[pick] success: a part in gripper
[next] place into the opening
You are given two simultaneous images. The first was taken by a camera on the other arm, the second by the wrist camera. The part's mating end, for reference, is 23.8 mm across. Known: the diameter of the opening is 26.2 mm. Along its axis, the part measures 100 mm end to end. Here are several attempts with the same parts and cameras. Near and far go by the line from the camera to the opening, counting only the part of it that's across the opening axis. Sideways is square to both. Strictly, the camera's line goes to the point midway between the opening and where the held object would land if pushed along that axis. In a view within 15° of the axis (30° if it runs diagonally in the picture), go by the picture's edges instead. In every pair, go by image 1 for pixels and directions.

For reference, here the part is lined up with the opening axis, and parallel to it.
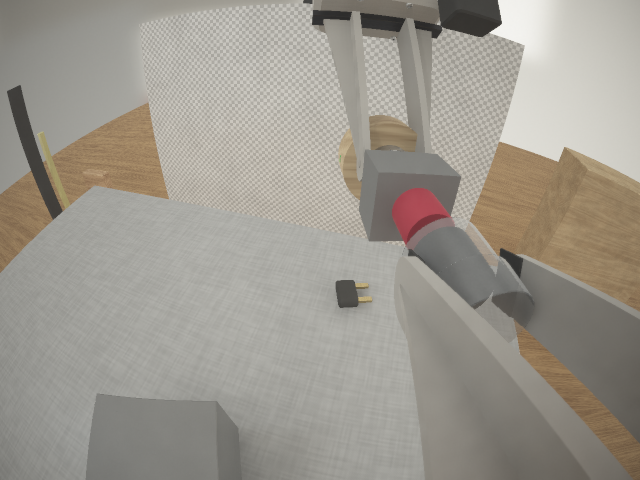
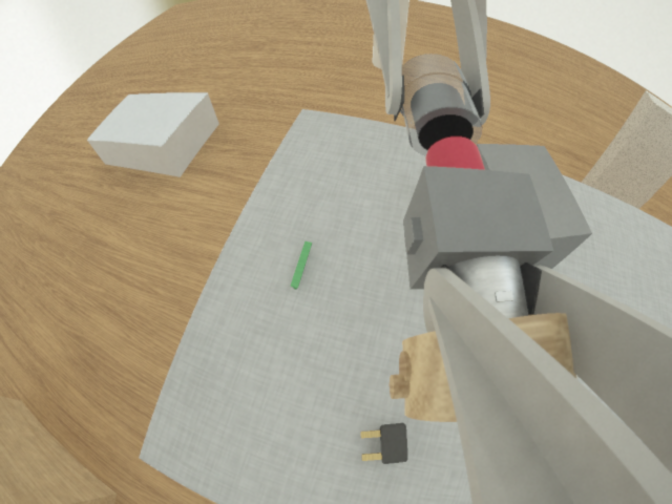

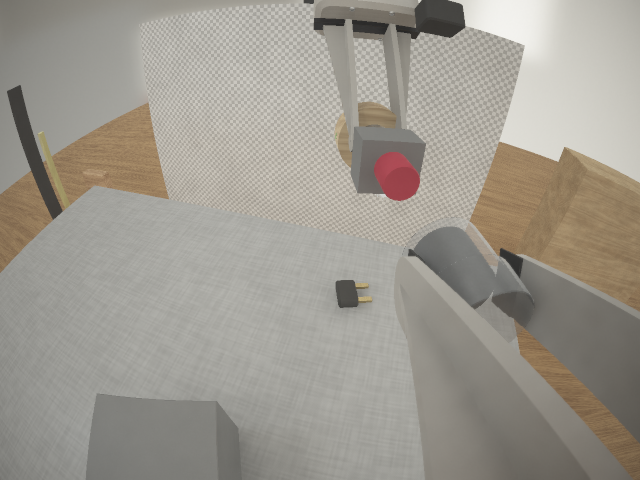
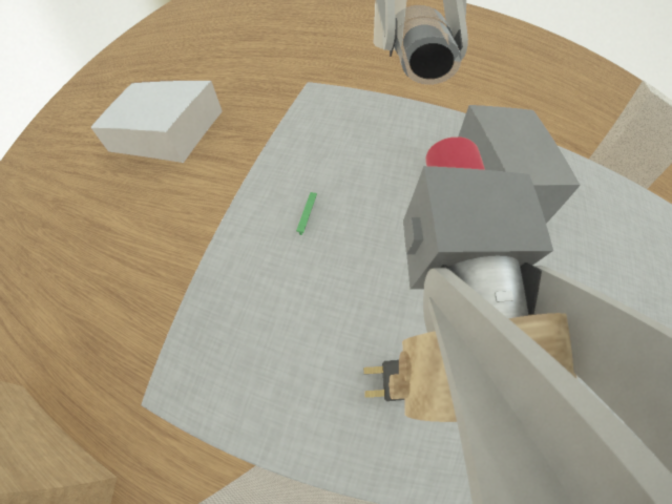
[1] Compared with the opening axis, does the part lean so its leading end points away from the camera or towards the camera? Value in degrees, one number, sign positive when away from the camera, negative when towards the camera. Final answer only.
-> 1.2
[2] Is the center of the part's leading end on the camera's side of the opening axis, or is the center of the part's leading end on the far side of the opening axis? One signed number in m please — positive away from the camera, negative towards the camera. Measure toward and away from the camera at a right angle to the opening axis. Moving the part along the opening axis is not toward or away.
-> 0.0045
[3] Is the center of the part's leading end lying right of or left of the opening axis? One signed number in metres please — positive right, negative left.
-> 0.0015
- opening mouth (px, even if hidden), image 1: [441, 253]
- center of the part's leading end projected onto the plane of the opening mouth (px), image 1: [448, 258]

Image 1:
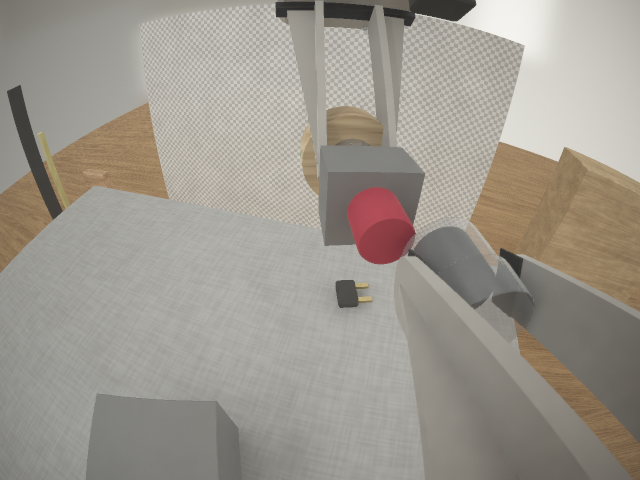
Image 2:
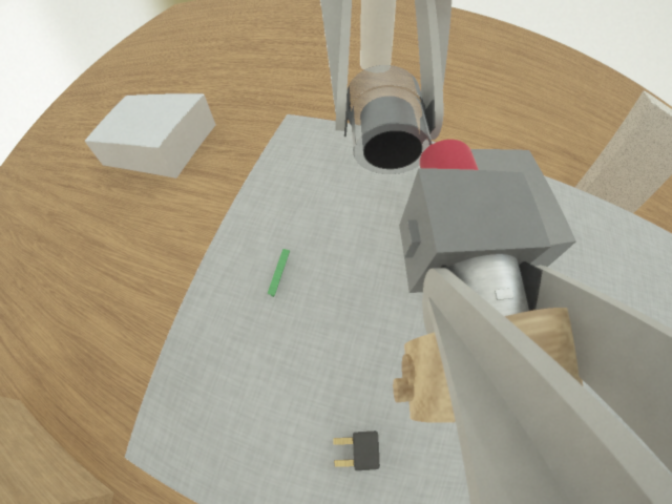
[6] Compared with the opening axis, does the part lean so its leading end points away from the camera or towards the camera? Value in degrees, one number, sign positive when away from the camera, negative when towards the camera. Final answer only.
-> 3.0
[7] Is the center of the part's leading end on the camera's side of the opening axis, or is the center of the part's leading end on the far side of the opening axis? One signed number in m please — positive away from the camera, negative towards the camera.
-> -0.0145
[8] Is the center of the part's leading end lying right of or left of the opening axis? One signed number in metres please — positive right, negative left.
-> -0.0173
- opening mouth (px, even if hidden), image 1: [441, 253]
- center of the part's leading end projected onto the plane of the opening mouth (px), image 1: [390, 249]

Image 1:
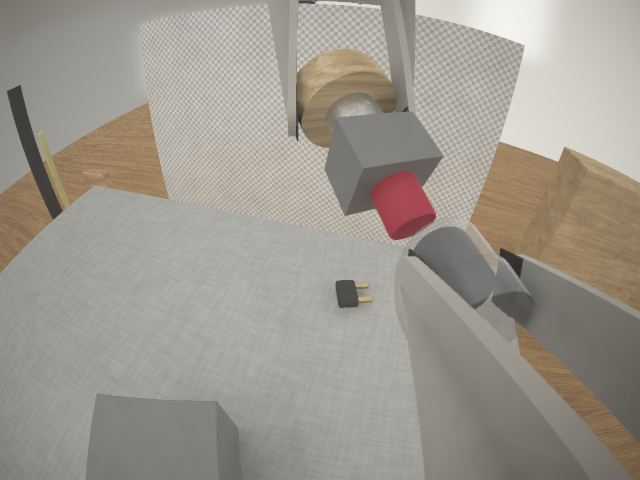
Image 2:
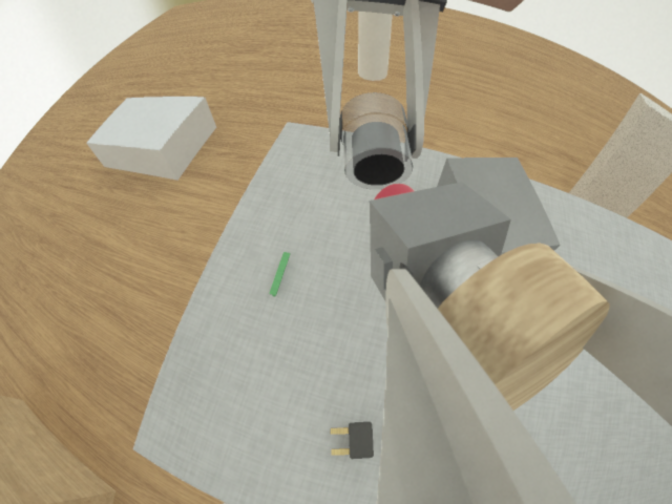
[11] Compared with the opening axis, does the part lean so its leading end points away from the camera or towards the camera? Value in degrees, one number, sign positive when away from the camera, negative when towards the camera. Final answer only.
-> 33.5
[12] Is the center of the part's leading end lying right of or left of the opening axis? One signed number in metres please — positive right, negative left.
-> -0.0048
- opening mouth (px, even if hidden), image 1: [441, 253]
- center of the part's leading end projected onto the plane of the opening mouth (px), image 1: [429, 255]

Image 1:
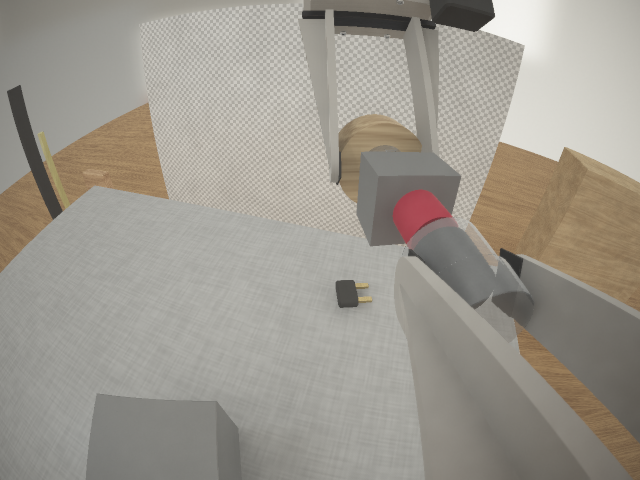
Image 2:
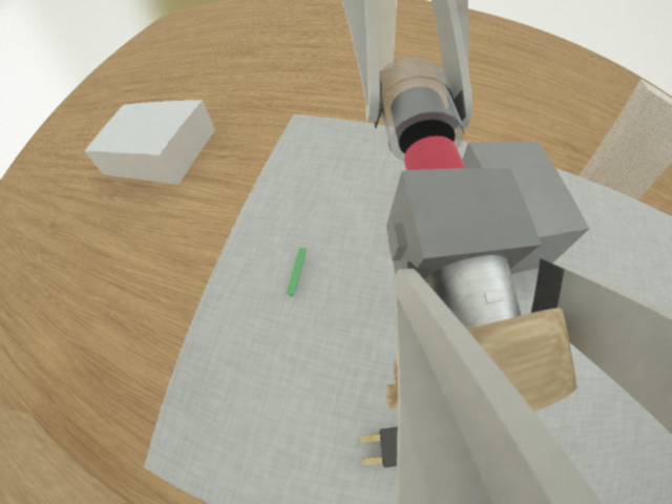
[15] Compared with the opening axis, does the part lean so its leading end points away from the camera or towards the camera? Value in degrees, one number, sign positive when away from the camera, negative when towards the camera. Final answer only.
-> 2.4
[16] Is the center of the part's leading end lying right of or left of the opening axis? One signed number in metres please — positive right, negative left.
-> 0.0008
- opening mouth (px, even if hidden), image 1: [441, 253]
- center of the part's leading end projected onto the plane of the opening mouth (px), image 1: [443, 252]
